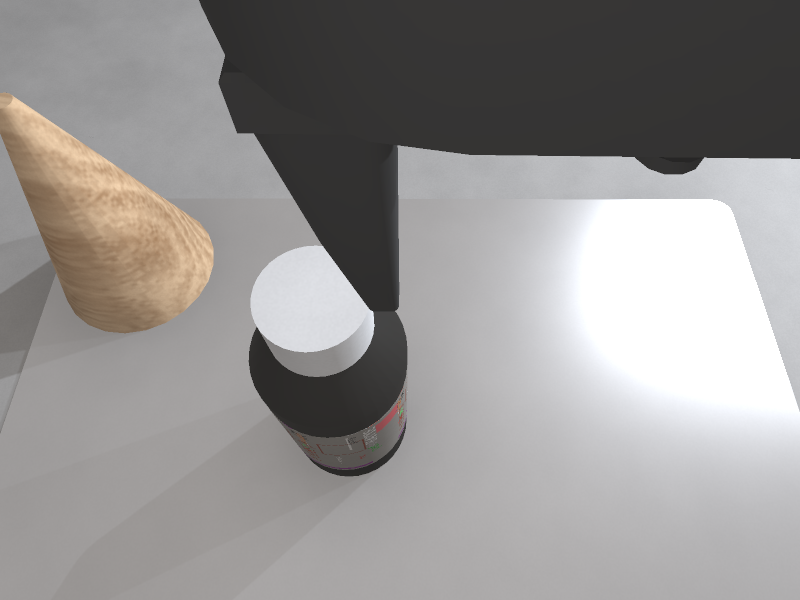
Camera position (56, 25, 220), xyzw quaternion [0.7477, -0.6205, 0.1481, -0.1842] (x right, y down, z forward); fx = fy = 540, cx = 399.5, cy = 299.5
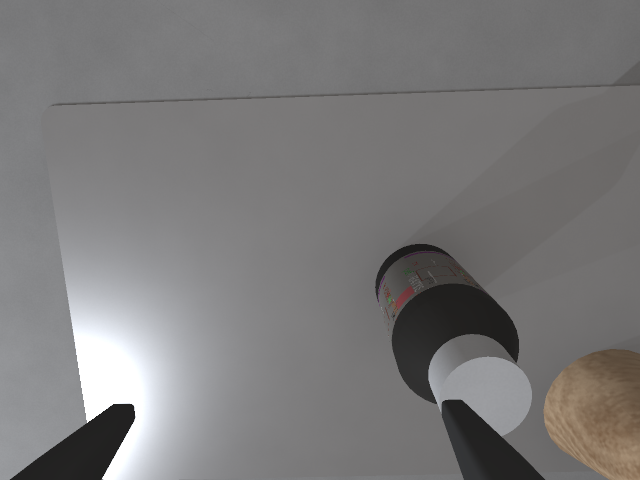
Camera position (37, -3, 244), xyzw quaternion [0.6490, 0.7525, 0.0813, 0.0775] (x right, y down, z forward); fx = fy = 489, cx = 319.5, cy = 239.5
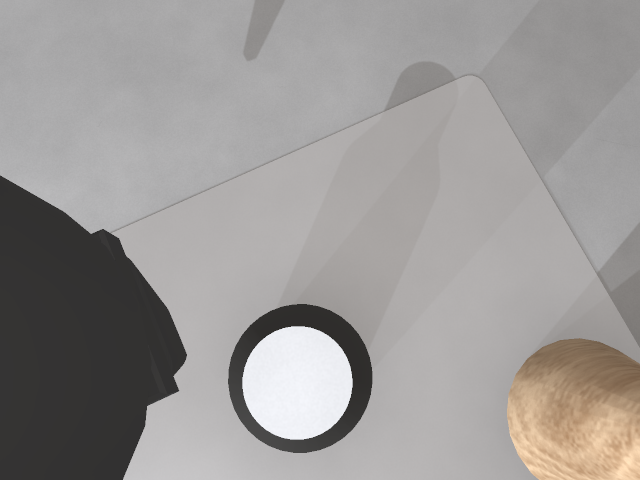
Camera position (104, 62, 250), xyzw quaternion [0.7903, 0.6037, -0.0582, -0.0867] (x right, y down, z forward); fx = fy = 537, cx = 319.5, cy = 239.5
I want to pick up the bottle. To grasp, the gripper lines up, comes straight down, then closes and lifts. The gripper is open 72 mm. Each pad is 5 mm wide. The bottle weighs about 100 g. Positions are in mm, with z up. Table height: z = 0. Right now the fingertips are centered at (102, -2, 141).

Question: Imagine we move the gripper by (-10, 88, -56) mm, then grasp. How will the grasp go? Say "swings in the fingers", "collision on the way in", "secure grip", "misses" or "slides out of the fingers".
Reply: collision on the way in

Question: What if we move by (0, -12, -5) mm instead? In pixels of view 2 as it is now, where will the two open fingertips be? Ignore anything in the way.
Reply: (95, 393) and (389, 390)

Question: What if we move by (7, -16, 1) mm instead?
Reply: (61, 431) and (368, 428)

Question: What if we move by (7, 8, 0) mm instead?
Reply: (166, 442) and (469, 439)

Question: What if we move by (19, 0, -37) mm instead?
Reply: (175, 399) and (402, 396)
